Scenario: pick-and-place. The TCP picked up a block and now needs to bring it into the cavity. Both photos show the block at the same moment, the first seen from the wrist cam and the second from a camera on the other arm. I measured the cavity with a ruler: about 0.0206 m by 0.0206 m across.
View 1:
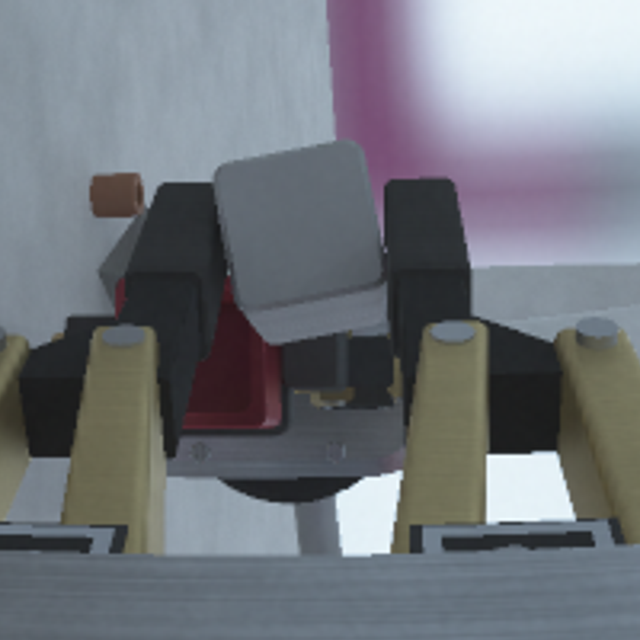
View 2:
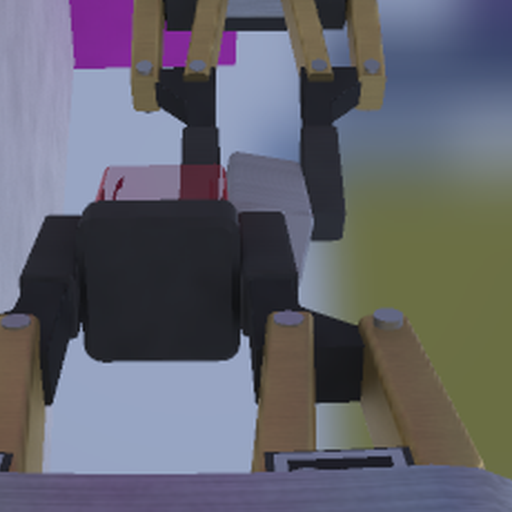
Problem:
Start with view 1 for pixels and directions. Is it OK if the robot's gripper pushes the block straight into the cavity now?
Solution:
Not yet. Twist the block 10° clockwise, as seen from its back end. Shift the block 0.0213 m left and 0.0115 m down in the image. Then slide it straight in.
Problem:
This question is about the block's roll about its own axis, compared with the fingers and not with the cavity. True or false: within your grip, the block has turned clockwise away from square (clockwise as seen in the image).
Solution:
False
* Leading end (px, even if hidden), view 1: (313, 274)
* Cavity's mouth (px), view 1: (189, 351)
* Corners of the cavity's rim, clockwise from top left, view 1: (128, 289), (251, 288), (252, 413), (128, 413)
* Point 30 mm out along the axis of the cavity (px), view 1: (155, 338)
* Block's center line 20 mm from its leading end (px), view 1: (307, 253)
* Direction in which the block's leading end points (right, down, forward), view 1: [0.01, 0.25, 0.97]
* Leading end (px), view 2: (264, 248)
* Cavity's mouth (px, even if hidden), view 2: (166, 221)
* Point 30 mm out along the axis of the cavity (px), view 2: (170, 176)
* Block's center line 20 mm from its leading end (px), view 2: (262, 219)
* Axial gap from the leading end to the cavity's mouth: 0.0112 m
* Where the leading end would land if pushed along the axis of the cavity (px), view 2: (268, 268)
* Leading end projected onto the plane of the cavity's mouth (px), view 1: (318, 282)
